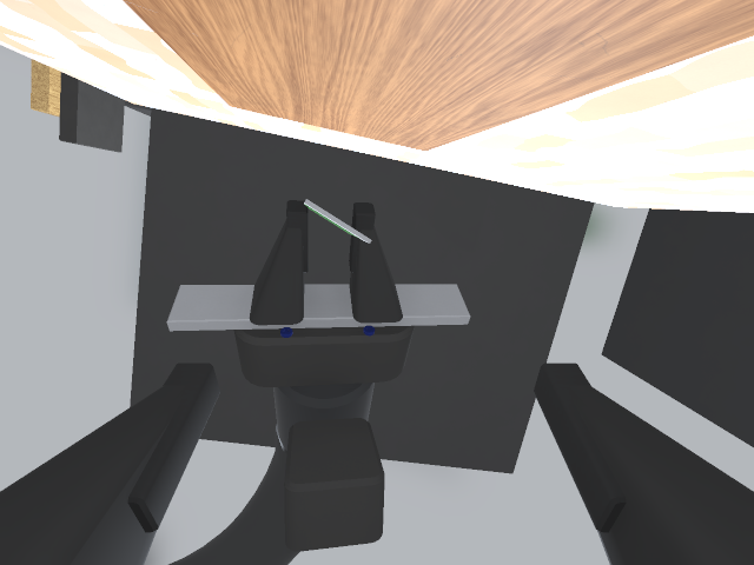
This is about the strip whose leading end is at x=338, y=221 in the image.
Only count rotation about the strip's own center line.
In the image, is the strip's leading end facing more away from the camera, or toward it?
toward
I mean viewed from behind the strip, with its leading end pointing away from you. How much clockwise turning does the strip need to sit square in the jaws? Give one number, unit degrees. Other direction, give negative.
31
